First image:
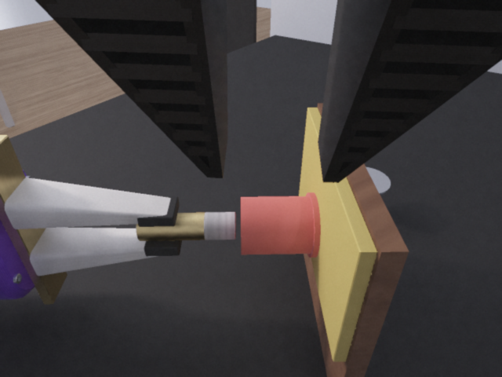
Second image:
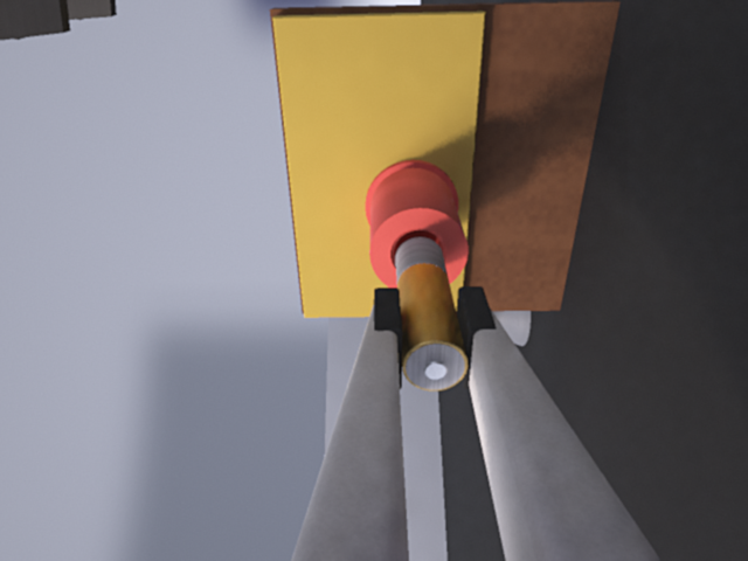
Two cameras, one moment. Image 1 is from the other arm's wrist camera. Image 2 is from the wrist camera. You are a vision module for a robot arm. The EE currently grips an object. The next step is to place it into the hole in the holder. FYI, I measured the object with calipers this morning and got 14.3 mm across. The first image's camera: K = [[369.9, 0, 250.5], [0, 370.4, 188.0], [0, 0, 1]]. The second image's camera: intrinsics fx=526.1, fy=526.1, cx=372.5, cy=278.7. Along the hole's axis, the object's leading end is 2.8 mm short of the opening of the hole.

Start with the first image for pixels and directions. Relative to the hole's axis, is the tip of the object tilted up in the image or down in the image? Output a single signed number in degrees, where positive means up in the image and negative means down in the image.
0

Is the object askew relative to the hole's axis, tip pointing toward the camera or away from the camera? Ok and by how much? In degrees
0°
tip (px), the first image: (235, 225)
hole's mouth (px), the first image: (241, 225)
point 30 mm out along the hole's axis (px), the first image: (183, 226)
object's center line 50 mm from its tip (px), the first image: (139, 227)
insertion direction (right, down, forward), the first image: [1.00, -0.01, 0.02]
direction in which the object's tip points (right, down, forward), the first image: [1.00, -0.01, 0.02]
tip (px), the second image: (419, 258)
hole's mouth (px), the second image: (418, 253)
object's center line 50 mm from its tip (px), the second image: (435, 367)
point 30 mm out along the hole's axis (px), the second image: (426, 309)
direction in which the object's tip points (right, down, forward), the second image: [0.01, -0.51, 0.86]
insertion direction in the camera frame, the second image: [0.01, -0.51, 0.86]
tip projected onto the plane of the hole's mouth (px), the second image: (418, 253)
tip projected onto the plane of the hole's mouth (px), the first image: (241, 225)
